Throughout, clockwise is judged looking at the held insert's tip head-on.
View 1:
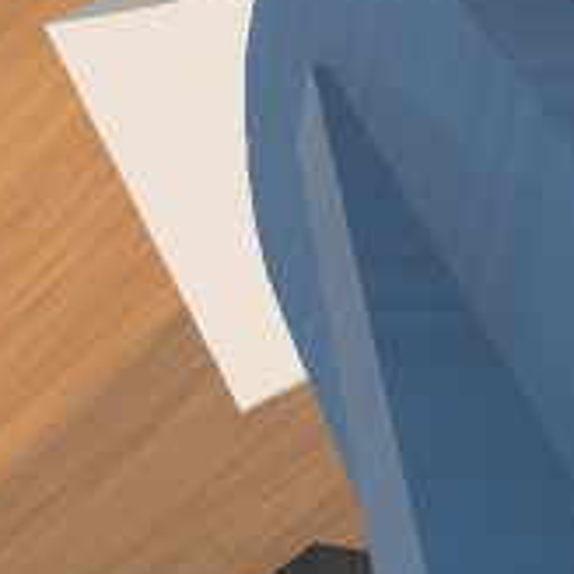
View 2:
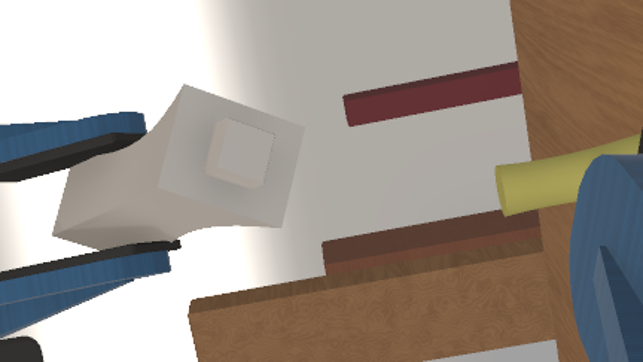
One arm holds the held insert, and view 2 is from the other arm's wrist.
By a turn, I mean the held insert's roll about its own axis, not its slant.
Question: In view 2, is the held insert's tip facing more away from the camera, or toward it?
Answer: Toward
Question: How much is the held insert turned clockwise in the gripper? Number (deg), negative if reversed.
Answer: 25
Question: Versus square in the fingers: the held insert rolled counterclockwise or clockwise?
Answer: Clockwise
